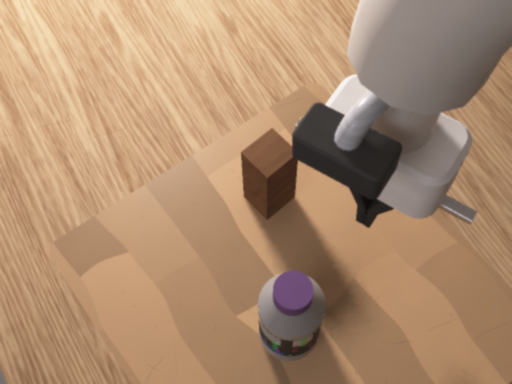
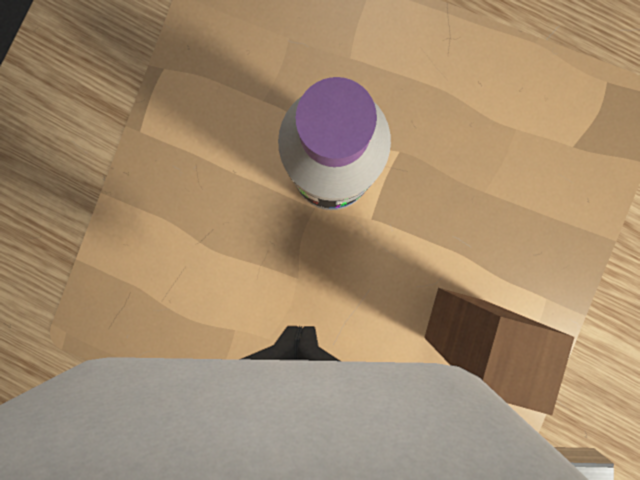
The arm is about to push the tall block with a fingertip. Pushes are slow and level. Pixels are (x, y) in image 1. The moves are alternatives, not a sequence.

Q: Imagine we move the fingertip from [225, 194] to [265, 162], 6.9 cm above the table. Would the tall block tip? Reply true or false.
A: true

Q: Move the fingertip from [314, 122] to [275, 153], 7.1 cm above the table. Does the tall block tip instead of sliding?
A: Yes.
